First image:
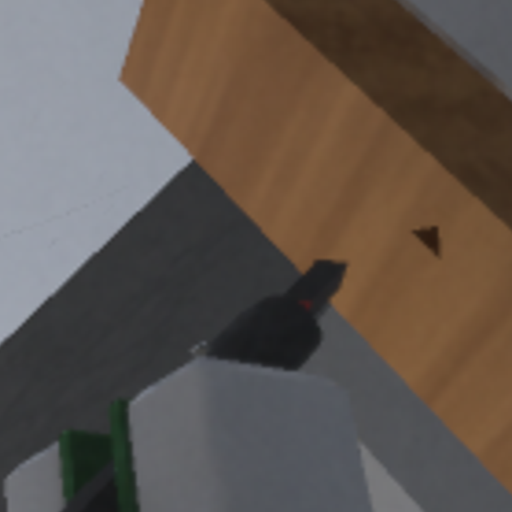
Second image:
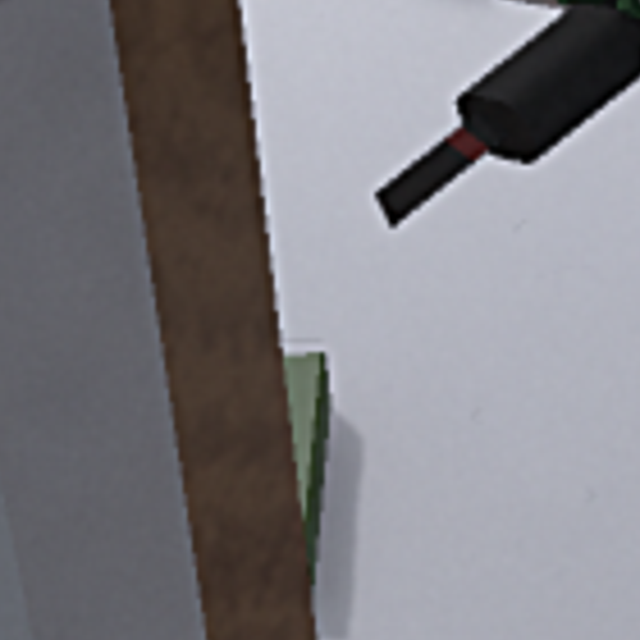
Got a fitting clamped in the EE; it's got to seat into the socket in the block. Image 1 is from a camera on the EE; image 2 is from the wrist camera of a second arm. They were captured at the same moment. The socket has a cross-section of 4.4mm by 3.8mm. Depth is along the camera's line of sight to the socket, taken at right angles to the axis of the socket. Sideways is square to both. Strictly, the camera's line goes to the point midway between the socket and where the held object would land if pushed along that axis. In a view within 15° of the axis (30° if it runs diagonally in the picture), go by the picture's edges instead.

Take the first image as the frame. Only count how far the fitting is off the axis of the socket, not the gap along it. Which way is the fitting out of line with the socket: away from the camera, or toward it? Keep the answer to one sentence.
It is out of line toward the camera.
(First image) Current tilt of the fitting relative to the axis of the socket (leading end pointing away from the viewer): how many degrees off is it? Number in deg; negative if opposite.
14
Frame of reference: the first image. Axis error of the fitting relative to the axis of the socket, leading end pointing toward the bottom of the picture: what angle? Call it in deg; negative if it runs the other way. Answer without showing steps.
-10
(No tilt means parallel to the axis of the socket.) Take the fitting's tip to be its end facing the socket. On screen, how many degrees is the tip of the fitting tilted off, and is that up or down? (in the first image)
10°, up
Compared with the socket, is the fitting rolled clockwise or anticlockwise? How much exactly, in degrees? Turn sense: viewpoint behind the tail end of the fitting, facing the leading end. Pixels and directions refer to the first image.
Can't tell exactly from this view: somewhere between 24° clockwise and 10° anticlockwise. A closer look or another angle would help.
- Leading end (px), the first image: (335, 269)
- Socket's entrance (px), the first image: (429, 238)
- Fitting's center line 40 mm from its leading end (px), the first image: (120, 497)
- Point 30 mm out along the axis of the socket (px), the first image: (229, 362)
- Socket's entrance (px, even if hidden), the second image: (186, 280)
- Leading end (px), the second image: (389, 214)
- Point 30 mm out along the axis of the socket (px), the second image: (416, 121)
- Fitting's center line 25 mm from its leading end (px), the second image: (598, 47)
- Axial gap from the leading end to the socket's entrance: 1.73 cm
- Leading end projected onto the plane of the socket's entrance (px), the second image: (252, 311)
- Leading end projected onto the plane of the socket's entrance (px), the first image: (451, 199)
